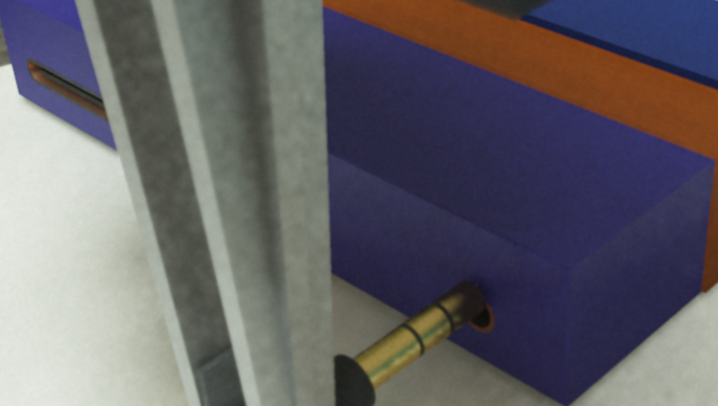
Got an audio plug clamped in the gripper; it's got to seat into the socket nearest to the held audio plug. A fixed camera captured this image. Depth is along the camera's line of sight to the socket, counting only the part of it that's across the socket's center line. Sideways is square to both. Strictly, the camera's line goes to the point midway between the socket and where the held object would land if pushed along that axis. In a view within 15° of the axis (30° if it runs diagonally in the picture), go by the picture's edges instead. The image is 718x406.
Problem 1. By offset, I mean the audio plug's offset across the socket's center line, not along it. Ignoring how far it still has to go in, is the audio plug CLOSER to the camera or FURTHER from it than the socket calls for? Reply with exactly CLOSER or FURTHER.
CLOSER
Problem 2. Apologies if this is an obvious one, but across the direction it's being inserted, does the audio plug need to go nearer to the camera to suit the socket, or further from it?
further
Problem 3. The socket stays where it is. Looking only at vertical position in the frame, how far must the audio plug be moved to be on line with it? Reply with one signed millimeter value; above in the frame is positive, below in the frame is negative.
-2.6 mm
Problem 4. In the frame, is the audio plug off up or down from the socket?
up
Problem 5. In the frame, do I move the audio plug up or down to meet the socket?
down
